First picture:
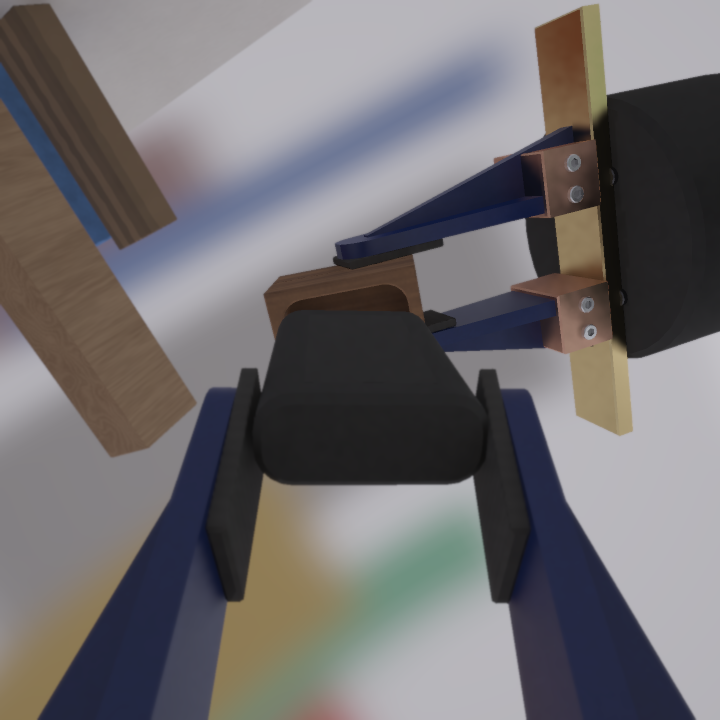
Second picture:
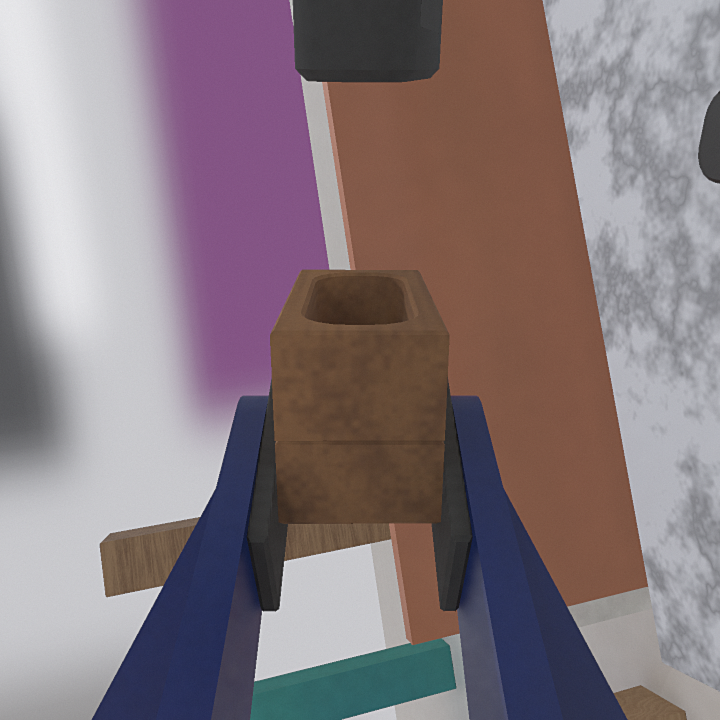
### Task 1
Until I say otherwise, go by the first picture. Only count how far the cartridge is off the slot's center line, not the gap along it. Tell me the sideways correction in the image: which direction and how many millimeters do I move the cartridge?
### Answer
Left, 3.1 mm

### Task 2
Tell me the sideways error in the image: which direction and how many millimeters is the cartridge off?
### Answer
Right, 3.1 mm

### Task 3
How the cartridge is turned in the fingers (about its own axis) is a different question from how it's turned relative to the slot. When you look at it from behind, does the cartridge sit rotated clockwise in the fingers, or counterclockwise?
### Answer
clockwise

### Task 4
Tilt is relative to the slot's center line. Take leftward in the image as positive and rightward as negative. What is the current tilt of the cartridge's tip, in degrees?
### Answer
6°

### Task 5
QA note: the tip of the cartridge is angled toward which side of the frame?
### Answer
Left

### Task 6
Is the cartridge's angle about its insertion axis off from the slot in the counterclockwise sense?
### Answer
No.

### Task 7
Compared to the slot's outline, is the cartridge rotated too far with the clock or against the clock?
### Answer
with

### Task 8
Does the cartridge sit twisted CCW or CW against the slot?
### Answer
It sits twisted 13° CW.

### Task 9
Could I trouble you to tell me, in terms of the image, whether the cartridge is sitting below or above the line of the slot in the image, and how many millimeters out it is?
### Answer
Above, 2.4 mm

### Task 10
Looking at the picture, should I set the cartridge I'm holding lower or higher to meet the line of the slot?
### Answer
lower

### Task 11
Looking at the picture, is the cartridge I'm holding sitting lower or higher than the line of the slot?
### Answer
higher
